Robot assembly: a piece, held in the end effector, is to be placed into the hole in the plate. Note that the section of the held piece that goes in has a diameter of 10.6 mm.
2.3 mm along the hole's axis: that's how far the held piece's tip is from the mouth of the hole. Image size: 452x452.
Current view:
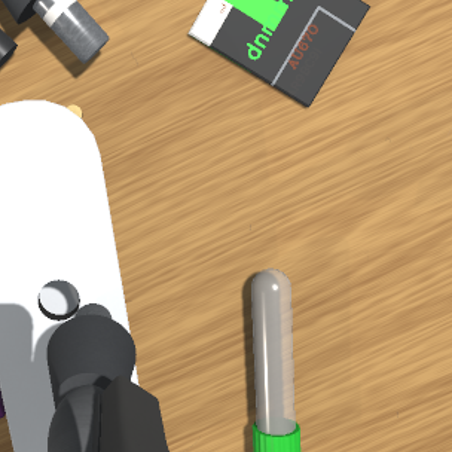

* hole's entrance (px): (58, 300)
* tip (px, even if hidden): (93, 319)
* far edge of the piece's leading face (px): (92, 335)
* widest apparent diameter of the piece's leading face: 35 px
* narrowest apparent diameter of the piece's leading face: 32 px
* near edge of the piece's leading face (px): (94, 303)
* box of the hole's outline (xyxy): [37, 279, 79, 320]
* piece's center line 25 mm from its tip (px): (90, 363)
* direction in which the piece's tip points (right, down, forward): [0.00, -0.36, 0.93]
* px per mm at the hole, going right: 3.5
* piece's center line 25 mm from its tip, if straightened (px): (94, 347)

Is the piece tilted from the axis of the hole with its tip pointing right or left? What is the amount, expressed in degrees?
1° right

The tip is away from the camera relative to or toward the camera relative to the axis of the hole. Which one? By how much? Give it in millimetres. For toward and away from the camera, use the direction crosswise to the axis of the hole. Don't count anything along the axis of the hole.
4.4 mm away

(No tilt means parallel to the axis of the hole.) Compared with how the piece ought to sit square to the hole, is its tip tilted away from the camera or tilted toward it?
Toward it

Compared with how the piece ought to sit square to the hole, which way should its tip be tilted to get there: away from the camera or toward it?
Away from the camera
